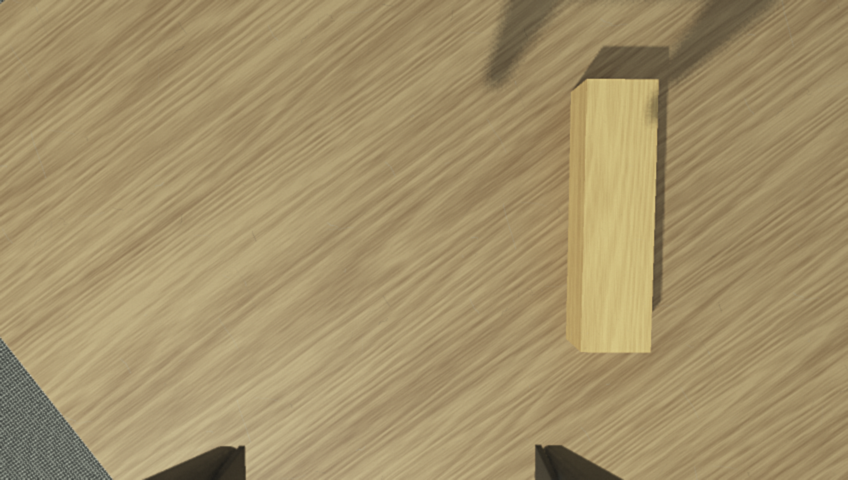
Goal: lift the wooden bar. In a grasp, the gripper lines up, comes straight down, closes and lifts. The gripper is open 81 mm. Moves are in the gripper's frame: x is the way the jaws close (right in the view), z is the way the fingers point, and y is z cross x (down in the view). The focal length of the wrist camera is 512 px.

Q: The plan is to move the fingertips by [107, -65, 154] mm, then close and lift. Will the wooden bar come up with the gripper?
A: Yes.
